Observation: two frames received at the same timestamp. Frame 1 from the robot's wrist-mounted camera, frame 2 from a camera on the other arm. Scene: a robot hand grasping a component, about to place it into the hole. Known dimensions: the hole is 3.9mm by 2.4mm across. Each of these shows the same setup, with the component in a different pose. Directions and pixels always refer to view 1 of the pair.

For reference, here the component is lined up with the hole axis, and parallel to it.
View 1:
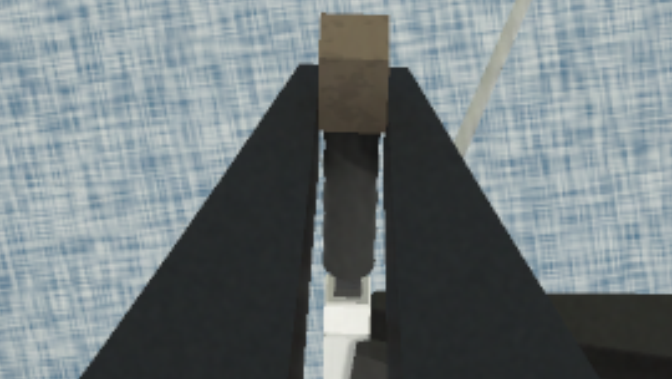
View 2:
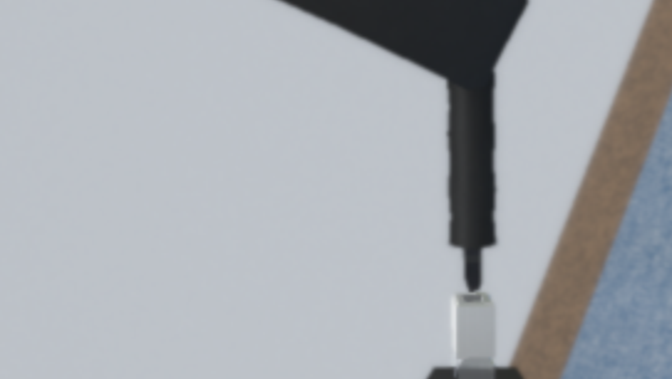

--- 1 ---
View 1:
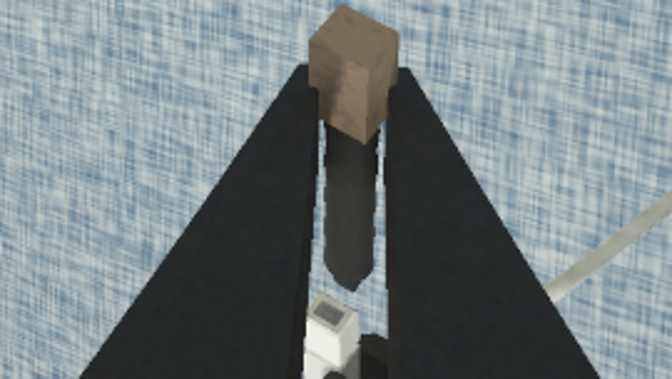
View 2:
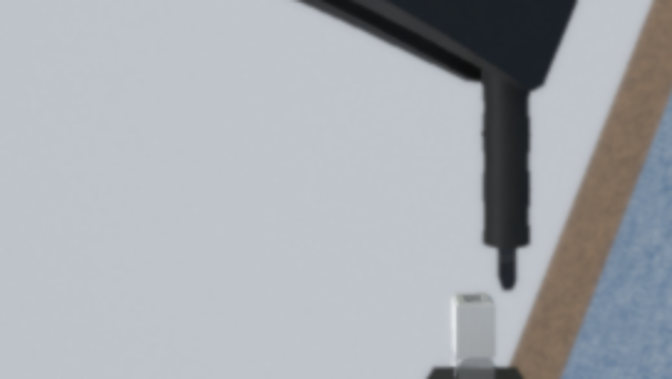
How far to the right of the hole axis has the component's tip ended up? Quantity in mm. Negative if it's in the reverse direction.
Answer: 3
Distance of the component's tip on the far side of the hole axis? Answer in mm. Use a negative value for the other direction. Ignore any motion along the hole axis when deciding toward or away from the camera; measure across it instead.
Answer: 3
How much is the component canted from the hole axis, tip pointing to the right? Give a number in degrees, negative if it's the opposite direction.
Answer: -2
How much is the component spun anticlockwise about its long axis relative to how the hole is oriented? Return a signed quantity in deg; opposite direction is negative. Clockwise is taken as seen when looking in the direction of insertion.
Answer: -1
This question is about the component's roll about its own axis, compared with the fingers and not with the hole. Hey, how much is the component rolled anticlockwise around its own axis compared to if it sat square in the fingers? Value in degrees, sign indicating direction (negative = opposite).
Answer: -32
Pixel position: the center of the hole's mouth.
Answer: (329, 312)
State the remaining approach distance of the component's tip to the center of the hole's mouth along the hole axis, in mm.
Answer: 1 mm

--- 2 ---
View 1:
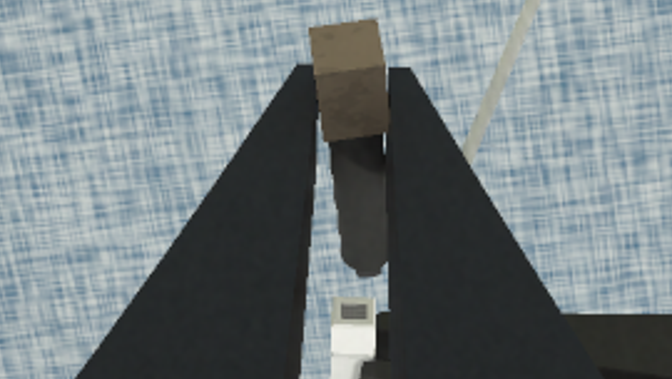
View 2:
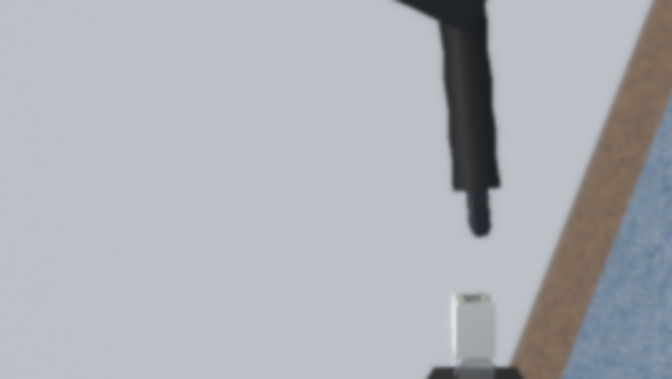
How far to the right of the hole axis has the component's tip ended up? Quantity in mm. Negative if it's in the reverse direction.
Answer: 2
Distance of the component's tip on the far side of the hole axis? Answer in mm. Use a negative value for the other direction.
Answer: 1
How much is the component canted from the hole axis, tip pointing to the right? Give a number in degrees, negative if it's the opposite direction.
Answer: 4
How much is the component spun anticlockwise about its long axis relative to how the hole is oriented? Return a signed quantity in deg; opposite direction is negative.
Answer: 9
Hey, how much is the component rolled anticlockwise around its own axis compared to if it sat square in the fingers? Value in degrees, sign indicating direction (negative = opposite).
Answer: 9
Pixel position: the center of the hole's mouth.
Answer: (353, 311)
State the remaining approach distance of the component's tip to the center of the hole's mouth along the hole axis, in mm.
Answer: 8 mm

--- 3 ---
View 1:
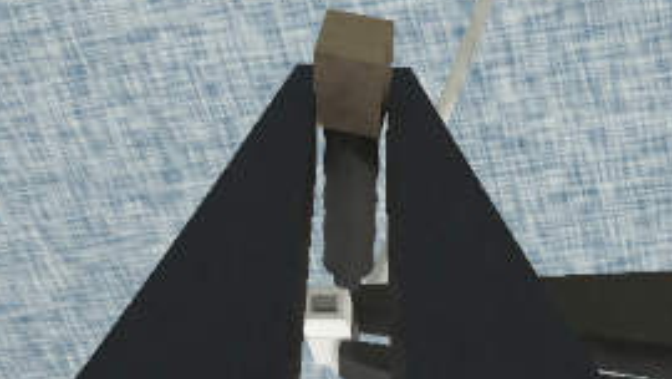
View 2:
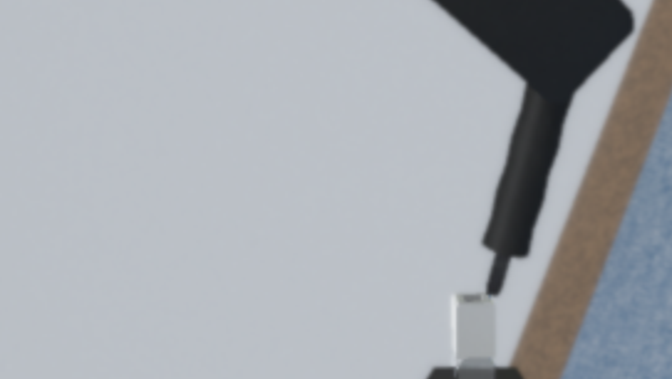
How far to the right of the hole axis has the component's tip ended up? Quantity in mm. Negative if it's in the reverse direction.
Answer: 4
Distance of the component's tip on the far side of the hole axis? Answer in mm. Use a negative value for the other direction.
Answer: 1
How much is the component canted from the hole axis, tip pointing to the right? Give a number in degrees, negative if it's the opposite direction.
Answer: -9
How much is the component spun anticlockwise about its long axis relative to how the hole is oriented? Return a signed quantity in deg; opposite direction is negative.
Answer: -11
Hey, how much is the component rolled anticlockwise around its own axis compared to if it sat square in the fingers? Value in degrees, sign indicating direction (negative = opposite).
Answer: -11
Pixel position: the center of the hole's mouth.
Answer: (323, 303)
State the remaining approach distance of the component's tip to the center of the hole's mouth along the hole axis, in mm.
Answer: 1 mm

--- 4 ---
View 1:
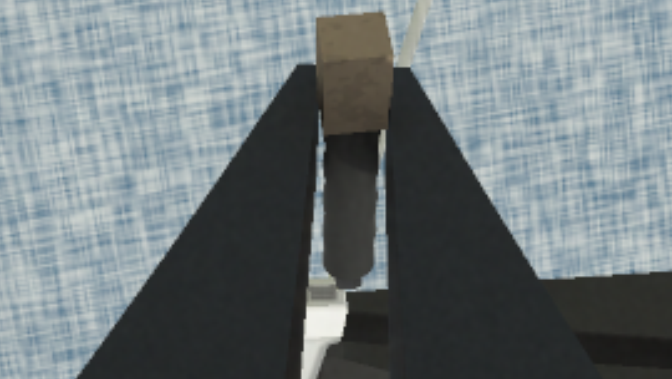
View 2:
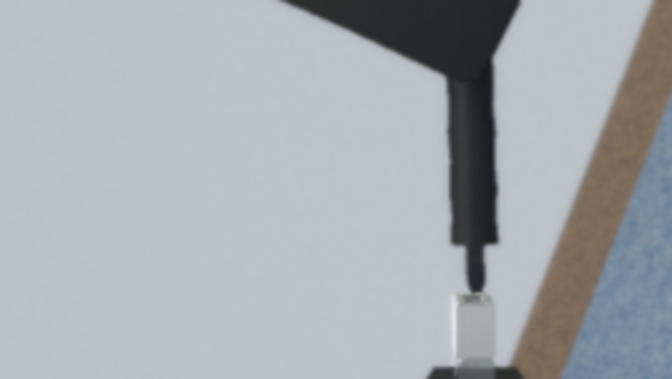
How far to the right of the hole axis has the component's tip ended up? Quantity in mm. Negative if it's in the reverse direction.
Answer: 3
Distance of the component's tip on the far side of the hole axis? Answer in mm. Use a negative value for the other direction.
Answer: 1
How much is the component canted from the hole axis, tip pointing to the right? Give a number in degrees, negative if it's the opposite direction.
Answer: 6
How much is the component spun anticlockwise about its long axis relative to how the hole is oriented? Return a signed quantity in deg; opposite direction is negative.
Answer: 1
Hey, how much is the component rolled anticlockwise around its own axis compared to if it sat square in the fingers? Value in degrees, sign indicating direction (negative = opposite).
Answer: 9
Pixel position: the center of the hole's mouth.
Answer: (323, 292)
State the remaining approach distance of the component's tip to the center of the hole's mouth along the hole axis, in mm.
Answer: 2 mm

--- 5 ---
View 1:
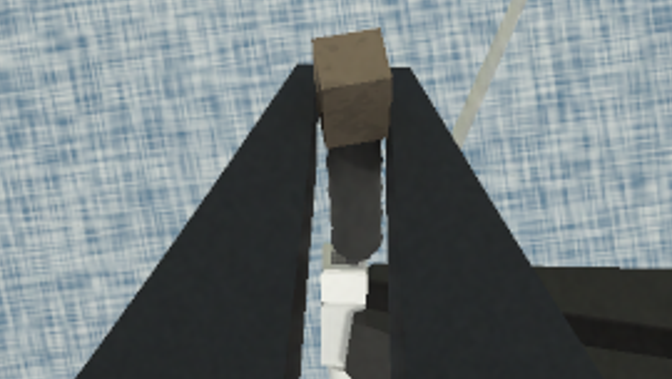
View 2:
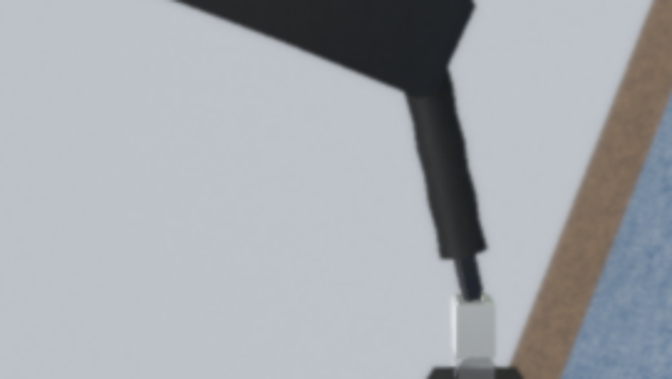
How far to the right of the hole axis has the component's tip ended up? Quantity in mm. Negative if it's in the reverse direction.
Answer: 2
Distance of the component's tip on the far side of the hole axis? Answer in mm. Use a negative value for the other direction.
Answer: 0
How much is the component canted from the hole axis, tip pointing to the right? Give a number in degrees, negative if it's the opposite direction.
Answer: 2
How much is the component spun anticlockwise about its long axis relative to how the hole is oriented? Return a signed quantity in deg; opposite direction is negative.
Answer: 12
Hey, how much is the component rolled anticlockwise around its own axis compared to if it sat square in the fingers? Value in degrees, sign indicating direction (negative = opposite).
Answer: 12
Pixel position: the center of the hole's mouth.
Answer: (344, 257)
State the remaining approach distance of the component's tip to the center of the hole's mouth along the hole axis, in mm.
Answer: 0 mm
